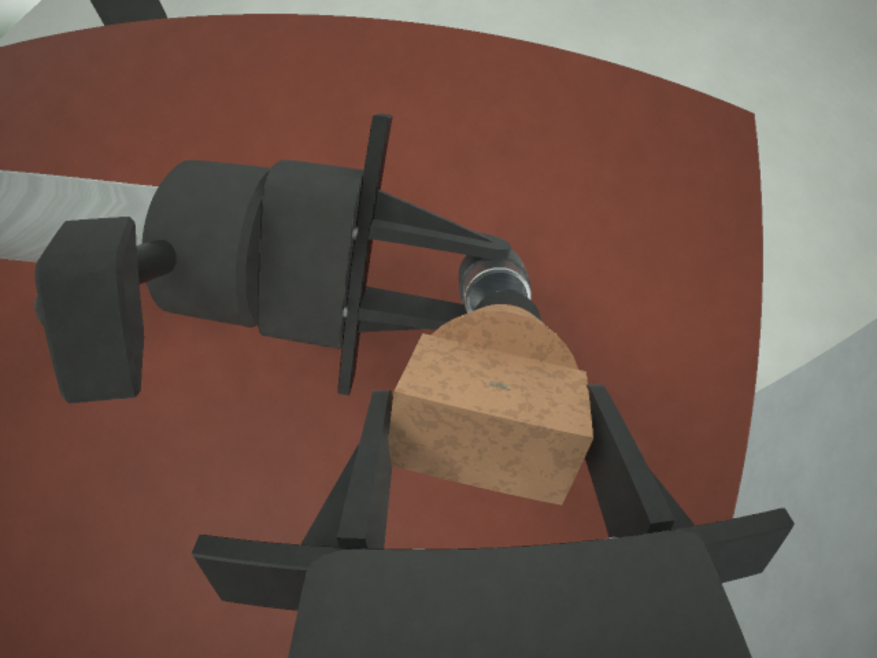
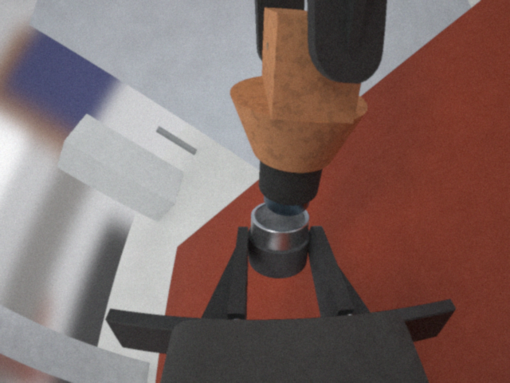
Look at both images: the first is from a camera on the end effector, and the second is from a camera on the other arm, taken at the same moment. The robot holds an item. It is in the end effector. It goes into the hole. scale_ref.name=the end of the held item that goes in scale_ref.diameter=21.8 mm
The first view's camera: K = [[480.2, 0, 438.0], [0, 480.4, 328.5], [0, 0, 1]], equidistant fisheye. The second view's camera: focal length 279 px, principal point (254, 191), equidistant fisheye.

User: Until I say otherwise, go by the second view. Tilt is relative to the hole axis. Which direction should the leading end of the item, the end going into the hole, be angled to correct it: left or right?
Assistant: right

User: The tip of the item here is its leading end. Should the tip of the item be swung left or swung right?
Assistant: It should be swung right.

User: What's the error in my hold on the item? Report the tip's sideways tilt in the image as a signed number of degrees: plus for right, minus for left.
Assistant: -3°

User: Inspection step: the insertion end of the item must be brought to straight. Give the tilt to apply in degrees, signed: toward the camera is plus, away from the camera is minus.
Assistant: 11°

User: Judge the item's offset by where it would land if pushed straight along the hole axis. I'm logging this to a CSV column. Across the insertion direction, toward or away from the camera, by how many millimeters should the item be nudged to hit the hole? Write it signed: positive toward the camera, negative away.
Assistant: 4.9

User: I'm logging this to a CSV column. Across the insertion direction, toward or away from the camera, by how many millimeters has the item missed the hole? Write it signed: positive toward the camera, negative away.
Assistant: -4.9

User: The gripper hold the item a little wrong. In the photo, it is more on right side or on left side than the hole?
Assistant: Right side
